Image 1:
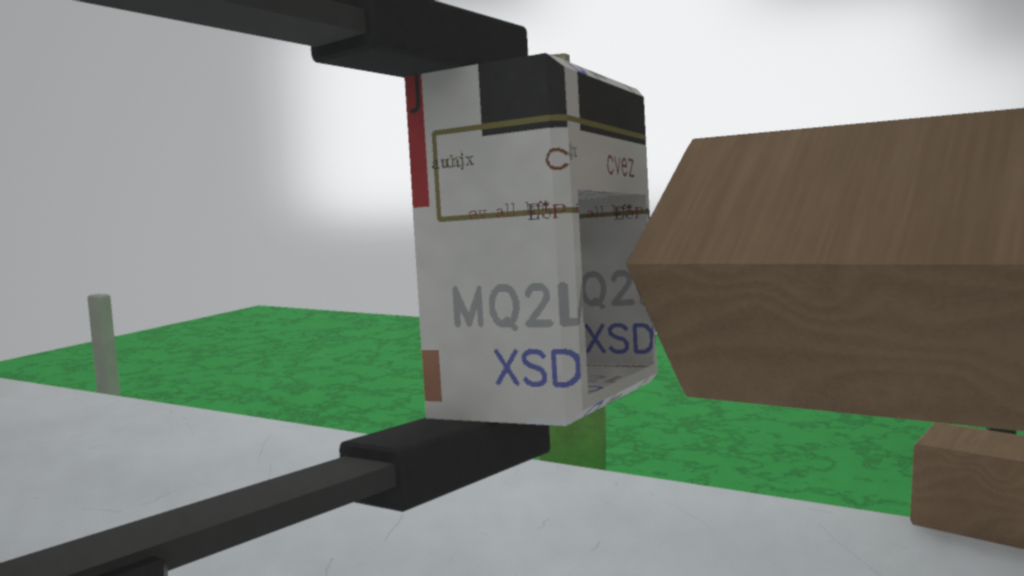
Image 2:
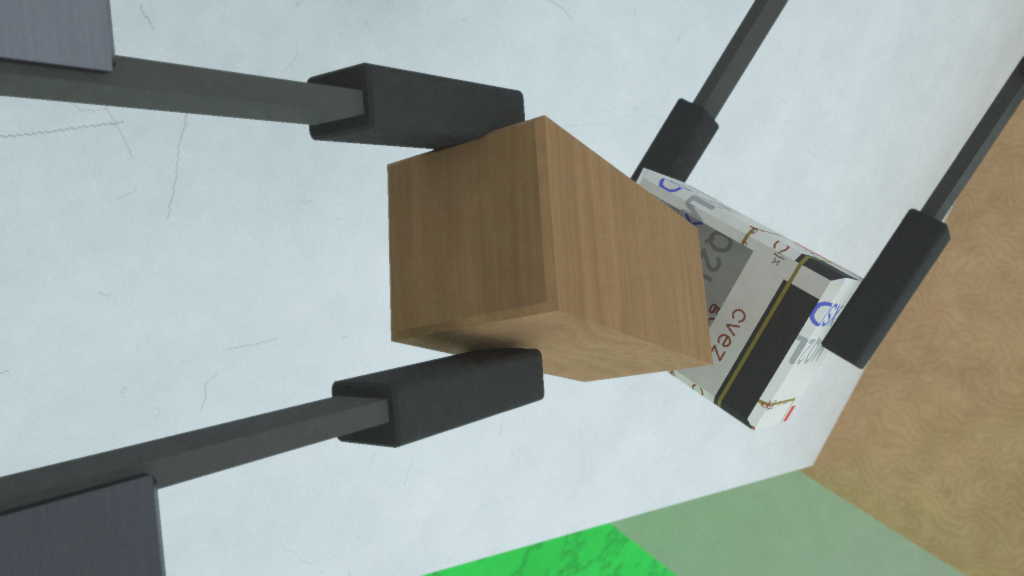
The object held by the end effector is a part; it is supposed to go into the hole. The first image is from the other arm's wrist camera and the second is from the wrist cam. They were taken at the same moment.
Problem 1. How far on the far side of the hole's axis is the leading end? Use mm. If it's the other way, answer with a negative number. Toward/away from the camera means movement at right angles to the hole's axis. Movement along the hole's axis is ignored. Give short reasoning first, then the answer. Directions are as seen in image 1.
Image 1: leading end at (683, 267), hole at (619, 285)
Image 2: leading end at (642, 307), hole at (664, 277)
Let g be the gap along the axis, d the offset away from image 1's camera, and s the offset downward in image 1
s ≈ -2.6 mm
In image 1 it looks 10.7 mm out along the axis: 0.93 g + 0.36 d = 10.7
In image 2 it looks 7.5 mm across the axis (down is positive): 0.9 d - 0.43 s = 7.5
Solving: g = 8.8 mm, d = 7.1 mm
Answer: 7.1
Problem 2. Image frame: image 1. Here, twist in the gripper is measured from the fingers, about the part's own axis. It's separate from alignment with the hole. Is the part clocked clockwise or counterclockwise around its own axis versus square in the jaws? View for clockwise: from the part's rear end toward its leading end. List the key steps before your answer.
Across its leading end, its midline runs from (657, 203) to (706, 325)
Square in the fingers, that would run from (661, 195) to (702, 333)
So it's rolled about 8° counterclockwise
Answer: counterclockwise
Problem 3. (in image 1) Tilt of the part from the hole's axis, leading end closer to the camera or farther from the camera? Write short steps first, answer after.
If it were straight, the part would be seen about 73° from end-on
It's seen about 65° from end-on
Its rear end leans 73 - 65 = 8° closer to the camera, so its leading end points farther from the camera
Answer: farther
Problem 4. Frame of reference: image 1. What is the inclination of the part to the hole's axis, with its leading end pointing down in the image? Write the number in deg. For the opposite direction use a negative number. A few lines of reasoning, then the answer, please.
Leading end at (683, 267)
30 mm back along its center line: (871, 268)
If it were straight, that would be at (876, 260)
The difference has a component of 8.3 px down in the image
At about 6.69 px/mm, that's 8.3 / 6.69 = 1.2 mm
Its rear end leans asin(1.2 / 30) = 2° that way, so its leading end points up in the image
Answer: -2
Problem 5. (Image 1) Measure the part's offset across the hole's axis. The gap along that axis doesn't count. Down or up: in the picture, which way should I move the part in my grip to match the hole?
down
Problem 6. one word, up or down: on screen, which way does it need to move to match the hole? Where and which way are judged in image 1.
down
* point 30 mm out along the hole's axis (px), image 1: (808, 280)
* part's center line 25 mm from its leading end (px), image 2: (594, 287)
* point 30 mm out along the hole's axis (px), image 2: (604, 270)
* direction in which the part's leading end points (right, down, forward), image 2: [0.51, 0.18, 0.84]
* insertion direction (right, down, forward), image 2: [0.56, 0.03, 0.83]
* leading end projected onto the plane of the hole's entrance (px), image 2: (658, 308)
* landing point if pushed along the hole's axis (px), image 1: (633, 269)
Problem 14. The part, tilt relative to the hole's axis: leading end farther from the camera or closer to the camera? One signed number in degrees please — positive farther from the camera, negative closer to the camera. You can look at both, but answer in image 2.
2
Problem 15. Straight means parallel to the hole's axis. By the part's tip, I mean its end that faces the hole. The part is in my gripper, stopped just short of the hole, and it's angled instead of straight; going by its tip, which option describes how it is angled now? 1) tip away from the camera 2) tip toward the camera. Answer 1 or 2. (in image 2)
1
